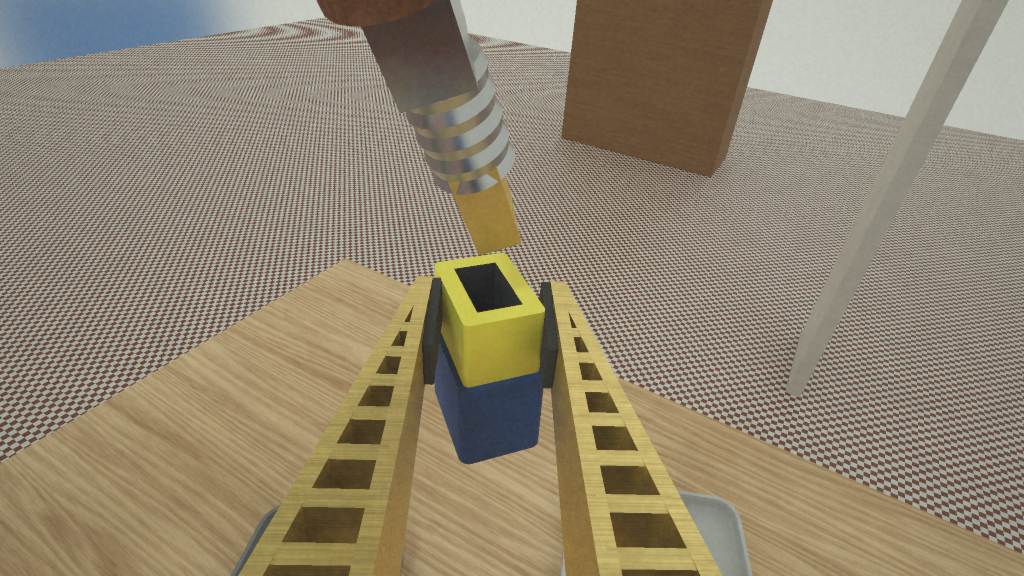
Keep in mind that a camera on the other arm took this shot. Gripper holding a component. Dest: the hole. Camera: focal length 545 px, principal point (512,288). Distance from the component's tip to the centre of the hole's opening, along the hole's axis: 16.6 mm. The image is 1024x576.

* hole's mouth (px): (486,285)
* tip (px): (496,224)
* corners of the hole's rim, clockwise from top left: (453,268), (495,262), (523,304), (477,312)
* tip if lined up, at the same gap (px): (488,225)
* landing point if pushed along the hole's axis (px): (494,284)
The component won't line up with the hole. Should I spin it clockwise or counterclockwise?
Spin it 14° counterclockwise.
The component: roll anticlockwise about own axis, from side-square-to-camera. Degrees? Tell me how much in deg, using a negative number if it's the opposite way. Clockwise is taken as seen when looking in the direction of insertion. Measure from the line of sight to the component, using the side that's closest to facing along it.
-7
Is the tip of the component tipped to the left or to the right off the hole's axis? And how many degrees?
right, 17°
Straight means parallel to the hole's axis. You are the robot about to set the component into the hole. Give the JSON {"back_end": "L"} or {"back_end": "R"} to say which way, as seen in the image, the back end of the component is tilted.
{"back_end": "L"}
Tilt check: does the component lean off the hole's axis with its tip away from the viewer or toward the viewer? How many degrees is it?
away, 13°
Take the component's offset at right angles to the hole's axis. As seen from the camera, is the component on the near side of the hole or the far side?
far
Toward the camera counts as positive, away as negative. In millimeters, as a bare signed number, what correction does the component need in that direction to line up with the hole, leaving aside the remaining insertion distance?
0.8
